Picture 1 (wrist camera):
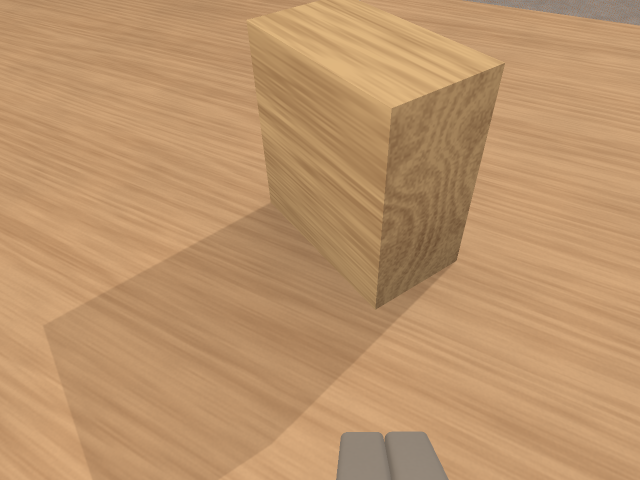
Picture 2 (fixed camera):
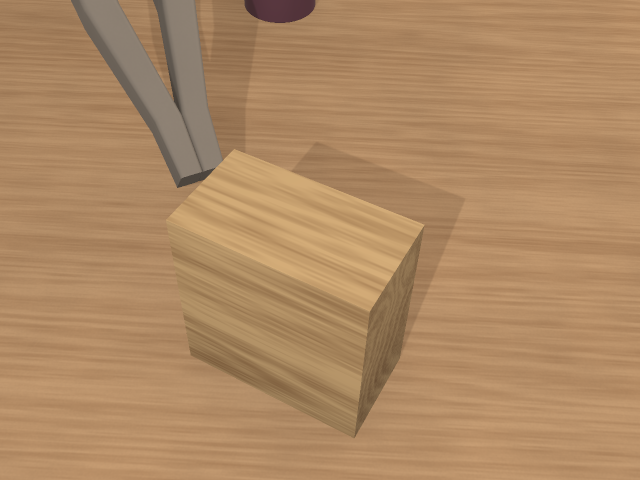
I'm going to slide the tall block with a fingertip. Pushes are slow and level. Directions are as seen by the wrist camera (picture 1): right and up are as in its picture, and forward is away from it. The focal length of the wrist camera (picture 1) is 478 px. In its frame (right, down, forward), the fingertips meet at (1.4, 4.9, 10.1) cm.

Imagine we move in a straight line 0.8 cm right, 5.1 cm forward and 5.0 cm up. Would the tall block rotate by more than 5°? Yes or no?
Yes
